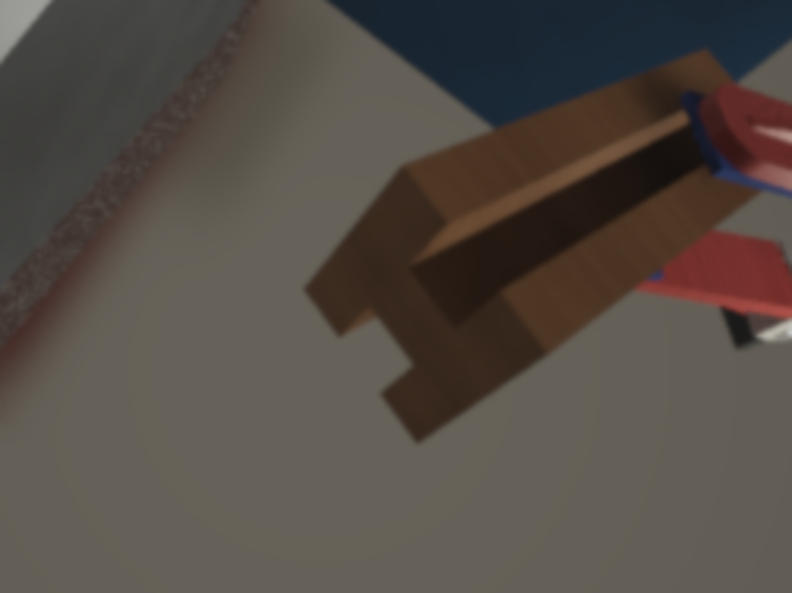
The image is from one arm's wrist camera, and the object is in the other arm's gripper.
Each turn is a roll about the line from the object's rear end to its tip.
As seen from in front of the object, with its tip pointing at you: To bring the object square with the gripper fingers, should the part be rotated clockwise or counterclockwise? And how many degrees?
clockwise, 4 degrees

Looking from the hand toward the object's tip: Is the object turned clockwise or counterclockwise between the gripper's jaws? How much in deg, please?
clockwise, 4 degrees

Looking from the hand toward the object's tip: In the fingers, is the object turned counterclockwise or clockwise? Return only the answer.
clockwise
